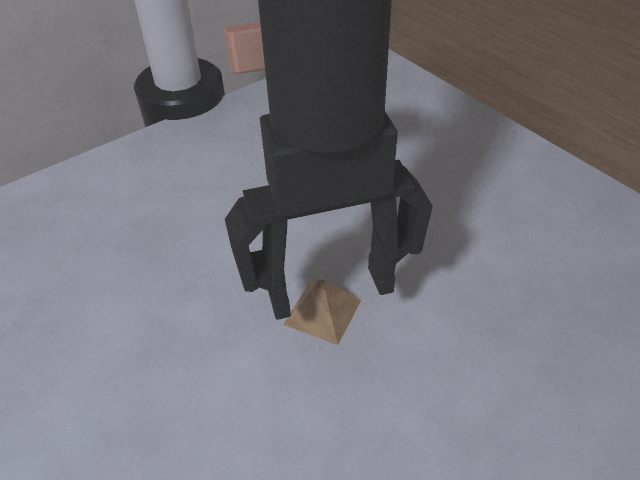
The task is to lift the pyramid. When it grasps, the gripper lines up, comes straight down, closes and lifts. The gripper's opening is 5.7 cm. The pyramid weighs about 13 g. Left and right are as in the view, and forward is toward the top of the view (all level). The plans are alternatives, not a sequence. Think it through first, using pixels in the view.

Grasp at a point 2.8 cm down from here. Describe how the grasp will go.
Open fingertips: (289, 327) and (371, 308)
Their height above the table: 1.9 cm
Way in: clear.
The fingers overlap it by 0.7 cm from their tips.
They meet a corner or a slope.
That's too steep for friction to hold.
Answer: It slips out of the fingers as they lift.

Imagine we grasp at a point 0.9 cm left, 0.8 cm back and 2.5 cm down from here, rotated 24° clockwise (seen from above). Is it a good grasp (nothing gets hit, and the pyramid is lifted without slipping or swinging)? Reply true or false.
Open fingertips: (274, 319) and (360, 328)
Their height above the table: 2.2 cm
Way in: clear.
Between the pads: nothing. They close 0.5 cm to the side of it.
Answer: false

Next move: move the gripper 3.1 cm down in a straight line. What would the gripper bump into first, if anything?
Path of the gripper's tip: (330, 291) to (331, 320)
Height above the table: 4.7 cm to 1.6 cm
Nothing is in the way.
Answer: Nothing
